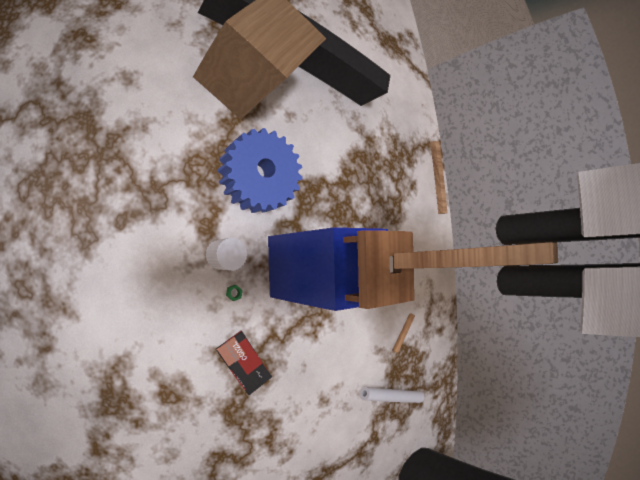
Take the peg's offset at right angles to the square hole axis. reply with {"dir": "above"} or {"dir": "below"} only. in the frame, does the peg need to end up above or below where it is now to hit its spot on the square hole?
{"dir": "below"}
